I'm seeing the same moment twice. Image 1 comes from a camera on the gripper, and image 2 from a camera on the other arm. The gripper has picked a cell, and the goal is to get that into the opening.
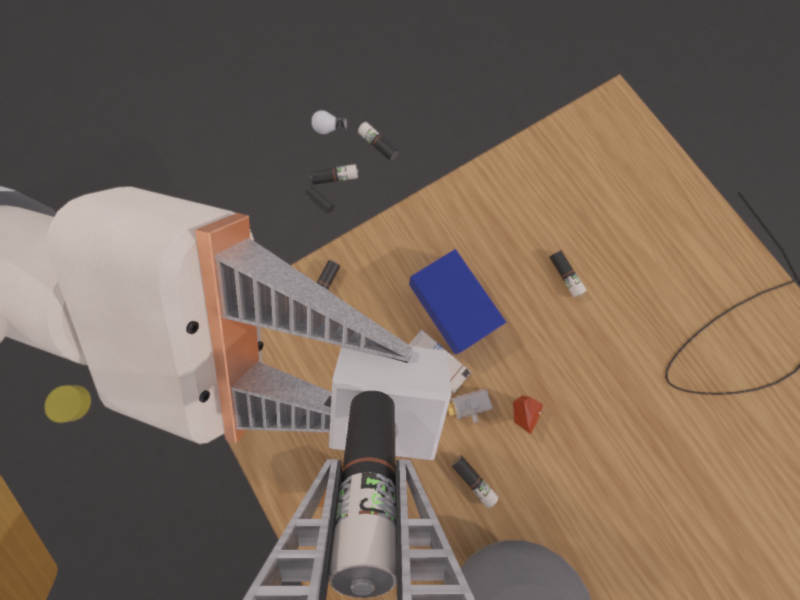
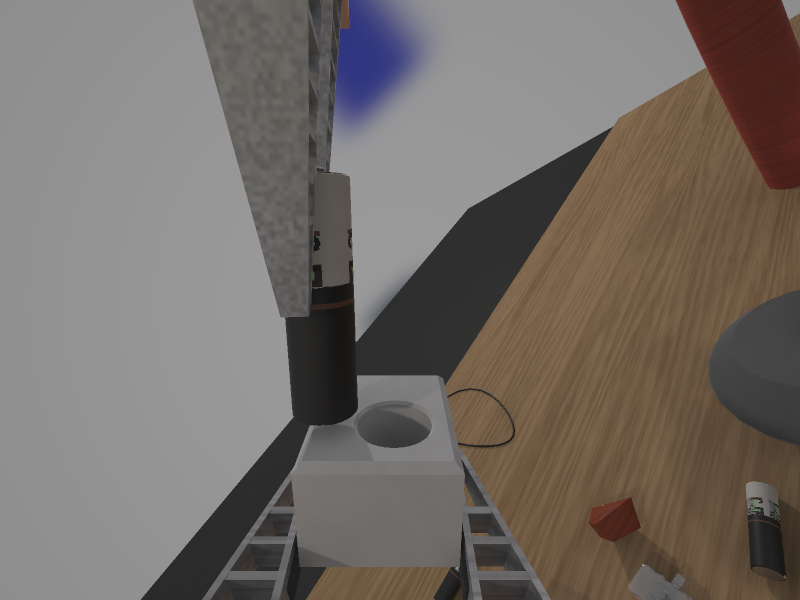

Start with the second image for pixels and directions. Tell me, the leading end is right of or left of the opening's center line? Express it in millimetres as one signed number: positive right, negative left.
-15.2
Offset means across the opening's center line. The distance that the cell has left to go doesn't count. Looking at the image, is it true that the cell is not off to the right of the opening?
Yes
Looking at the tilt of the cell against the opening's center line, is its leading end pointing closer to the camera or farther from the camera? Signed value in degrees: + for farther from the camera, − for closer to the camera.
-3
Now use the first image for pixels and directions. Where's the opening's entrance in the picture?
(371, 430)
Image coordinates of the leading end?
(372, 406)
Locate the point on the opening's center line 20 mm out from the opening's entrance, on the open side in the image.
(365, 482)
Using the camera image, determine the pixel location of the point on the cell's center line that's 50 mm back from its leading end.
(362, 583)
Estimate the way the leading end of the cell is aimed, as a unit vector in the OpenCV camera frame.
[-0.02, -0.50, 0.87]
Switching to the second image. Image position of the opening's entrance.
(394, 421)
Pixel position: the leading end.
(325, 409)
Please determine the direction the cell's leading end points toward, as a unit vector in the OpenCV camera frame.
[0.01, 0.97, 0.23]
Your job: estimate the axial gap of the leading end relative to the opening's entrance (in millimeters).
3.5 mm
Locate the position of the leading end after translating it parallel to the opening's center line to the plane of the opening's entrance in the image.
(326, 423)
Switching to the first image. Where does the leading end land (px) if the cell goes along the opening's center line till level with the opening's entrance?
(373, 398)
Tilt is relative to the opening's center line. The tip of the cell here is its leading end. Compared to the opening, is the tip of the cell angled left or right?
Left.
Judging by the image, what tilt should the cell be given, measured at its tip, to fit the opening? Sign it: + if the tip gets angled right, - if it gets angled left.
3°
